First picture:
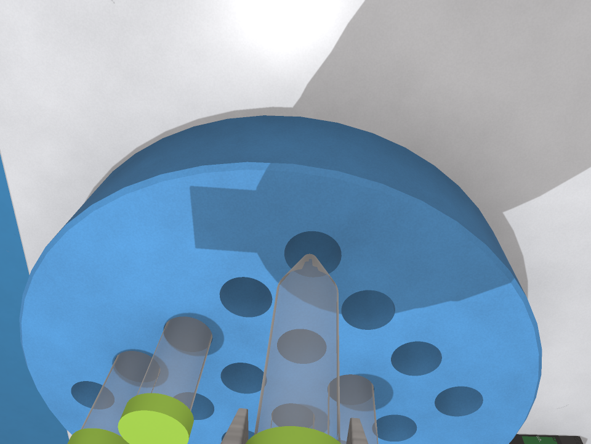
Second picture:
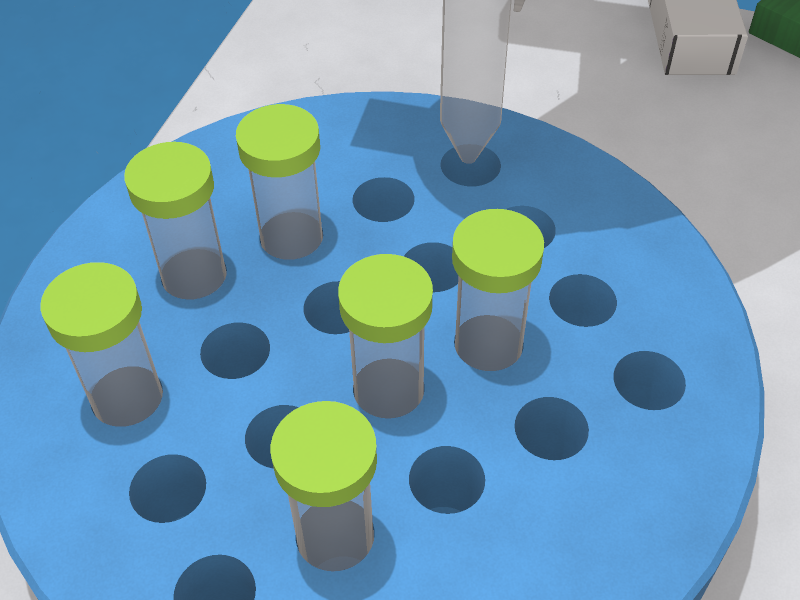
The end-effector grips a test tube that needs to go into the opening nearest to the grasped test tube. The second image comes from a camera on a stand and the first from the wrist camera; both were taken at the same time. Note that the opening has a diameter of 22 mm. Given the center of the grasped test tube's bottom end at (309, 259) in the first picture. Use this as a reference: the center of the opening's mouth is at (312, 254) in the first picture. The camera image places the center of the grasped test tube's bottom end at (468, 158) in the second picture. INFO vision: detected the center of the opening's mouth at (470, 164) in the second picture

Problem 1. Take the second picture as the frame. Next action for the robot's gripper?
Move the test tube 1.0 mm to the right. Then slide it straight in.
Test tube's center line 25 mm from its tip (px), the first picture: (306, 304)
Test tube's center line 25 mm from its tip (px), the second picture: (471, 105)
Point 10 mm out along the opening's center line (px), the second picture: (471, 144)
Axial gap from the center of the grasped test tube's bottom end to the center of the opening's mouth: 3.0 mm
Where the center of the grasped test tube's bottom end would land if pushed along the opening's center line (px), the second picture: (468, 164)
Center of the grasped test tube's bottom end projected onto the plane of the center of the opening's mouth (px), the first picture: (310, 254)
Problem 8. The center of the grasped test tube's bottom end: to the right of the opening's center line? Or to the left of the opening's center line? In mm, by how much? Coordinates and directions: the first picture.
1.0 mm left
